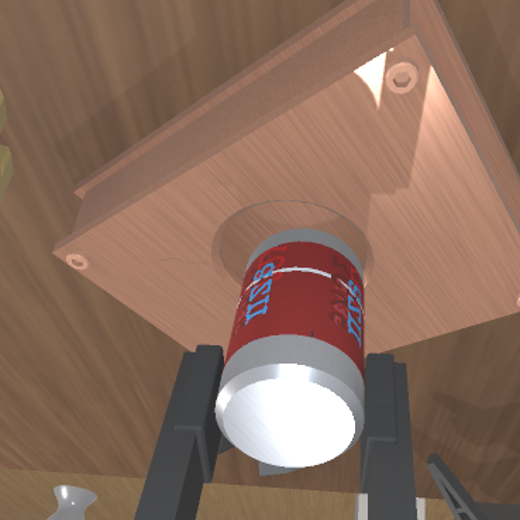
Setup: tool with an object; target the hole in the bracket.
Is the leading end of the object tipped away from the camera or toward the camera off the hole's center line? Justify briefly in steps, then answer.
If it were straight, the object would be seen about 50° from end-on
It's seen about 34° from end-on
Its rear end leans 50 - 34 = 16° toward the camera, so its leading end points away from the camera
So: Away
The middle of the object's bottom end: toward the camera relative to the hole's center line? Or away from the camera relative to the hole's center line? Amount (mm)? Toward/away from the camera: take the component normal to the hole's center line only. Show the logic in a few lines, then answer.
Leading end at [304, 277], hole at [291, 263]
Gap along the axis ≈ 7.3 mm
Pushed straight in, it lands at [306, 257]
Its miss has a component of 7.6 px toward the camera
Scale that way ≈ 2.46 px/mm
Offset = 7.6 / 2.46 = 3.1 mm
So: Toward, 3.1 mm
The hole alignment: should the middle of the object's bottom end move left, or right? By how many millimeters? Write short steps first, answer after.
Leading end at [304, 277], hole at [291, 263]
Gap along the axis ≈ 7.3 mm
Pushed straight in, it lands at [306, 257]
Its miss has a component of 14.2 px right
Scale that way ≈ 3.59 px/mm
Offset = 14.2 / 3.59 = 4.0 mm
So: Left, 4.0 mm
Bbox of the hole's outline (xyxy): [218, 206, 366, 308]
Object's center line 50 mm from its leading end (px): [290, 411]
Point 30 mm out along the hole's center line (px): [281, 352]
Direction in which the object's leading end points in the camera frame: [0.09, -0.73, 0.68]
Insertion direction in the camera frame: [0.10, -0.88, 0.46]
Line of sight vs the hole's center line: 49°
